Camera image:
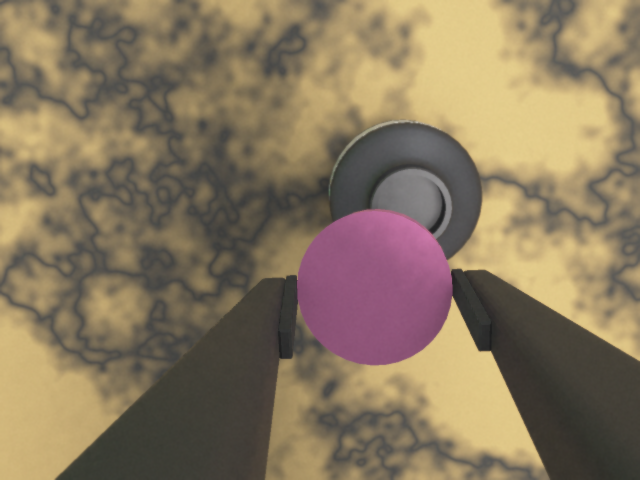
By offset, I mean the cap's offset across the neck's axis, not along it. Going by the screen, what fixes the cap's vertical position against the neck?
Bring it higher

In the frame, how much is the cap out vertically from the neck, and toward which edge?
1.4 mm, toward the bottom edge

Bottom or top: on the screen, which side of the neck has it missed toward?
bottom

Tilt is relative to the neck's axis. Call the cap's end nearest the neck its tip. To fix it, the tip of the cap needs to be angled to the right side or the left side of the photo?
It needs to be angled to the left side.

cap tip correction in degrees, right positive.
-7

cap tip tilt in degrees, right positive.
7

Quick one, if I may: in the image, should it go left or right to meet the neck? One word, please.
right

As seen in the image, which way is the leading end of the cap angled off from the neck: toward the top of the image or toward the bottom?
bottom

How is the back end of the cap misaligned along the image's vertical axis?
Tilted up
